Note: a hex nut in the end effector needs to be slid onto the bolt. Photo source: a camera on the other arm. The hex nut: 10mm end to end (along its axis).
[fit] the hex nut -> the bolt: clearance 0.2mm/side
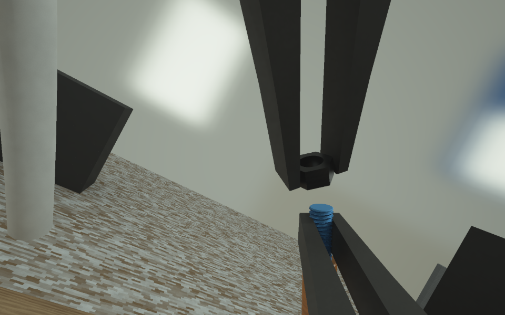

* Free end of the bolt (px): (321, 206)
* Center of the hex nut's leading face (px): (312, 178)
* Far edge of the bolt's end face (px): (321, 203)
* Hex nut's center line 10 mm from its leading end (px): (310, 161)
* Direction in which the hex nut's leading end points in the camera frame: [0.20, 0.89, 0.41]
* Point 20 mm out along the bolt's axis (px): (322, 167)
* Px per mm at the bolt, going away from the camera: 0.6
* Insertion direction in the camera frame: [0.01, 0.99, 0.14]
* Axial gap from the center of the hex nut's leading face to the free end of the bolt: 0.0131 m
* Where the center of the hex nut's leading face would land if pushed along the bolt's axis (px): (312, 203)
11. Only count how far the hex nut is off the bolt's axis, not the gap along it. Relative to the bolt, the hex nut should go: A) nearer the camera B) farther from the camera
A
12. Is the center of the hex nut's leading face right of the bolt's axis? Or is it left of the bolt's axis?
Left
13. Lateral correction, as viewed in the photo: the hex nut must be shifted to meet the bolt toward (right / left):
Right
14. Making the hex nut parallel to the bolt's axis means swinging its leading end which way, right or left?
Left
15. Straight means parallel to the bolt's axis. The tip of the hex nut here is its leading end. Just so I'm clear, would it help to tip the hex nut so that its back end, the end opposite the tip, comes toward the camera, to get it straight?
No
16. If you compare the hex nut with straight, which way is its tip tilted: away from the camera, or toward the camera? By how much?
Away from the camera, 19 degrees
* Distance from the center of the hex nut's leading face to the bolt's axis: 0.0063 m
